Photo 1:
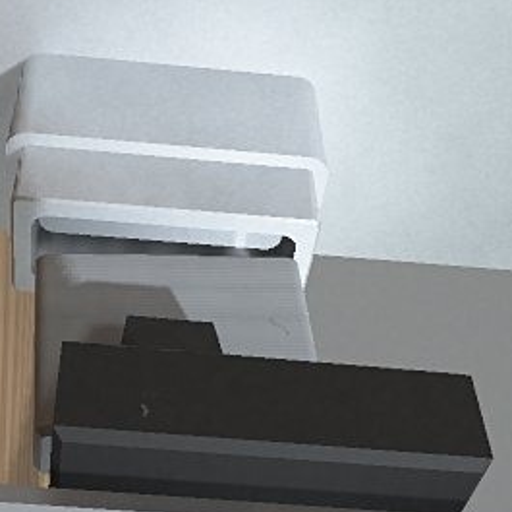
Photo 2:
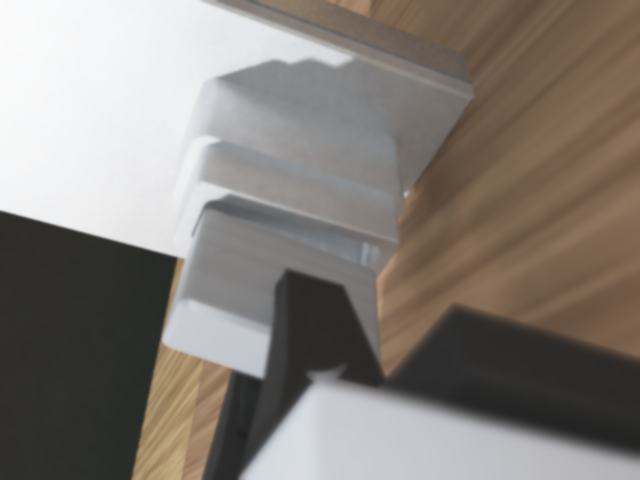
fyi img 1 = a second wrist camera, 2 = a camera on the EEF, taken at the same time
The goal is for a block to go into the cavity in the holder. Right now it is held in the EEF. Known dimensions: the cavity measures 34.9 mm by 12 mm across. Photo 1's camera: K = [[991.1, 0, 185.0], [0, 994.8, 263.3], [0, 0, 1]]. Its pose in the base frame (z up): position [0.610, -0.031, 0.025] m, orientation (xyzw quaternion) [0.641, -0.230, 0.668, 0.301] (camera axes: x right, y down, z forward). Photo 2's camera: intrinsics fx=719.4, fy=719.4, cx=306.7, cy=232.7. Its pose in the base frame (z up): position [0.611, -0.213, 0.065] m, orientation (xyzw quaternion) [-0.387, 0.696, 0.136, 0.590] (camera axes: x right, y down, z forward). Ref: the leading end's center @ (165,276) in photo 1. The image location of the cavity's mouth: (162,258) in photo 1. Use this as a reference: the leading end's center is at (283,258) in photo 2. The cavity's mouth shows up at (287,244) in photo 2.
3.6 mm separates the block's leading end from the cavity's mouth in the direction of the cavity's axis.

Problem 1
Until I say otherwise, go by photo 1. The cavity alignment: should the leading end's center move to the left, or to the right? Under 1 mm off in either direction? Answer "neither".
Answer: neither
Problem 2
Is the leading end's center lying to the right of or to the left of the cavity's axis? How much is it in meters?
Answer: 0.0005 m right
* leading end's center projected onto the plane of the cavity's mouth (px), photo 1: (166,257)
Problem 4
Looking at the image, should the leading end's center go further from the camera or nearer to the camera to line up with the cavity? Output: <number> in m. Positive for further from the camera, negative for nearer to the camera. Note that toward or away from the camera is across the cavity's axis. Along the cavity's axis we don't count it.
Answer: 0.0002
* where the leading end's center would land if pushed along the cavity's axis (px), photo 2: (284,244)
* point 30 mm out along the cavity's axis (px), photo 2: (284,379)
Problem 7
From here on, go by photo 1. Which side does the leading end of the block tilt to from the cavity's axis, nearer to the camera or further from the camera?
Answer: nearer
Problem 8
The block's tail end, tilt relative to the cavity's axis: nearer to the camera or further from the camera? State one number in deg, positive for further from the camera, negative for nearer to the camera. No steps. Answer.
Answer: 7
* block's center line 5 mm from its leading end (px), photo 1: (168,307)
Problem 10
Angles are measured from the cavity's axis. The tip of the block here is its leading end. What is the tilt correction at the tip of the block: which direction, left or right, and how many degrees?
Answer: Right, 5°
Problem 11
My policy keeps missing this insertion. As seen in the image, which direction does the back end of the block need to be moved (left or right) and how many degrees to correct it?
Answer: Left, 5 degrees
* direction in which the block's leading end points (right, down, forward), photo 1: [-0.08, -0.78, 0.62]
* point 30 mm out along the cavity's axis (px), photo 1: (157,445)
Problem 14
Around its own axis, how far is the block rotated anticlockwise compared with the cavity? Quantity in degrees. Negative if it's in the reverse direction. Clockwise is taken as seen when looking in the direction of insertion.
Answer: -1
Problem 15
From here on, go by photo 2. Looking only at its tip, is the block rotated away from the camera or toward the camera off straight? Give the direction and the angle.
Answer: Away from the camera, 8°
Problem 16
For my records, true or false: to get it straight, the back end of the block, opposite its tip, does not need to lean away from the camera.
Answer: False
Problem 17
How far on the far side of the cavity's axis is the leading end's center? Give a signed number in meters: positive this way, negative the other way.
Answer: 0.0000
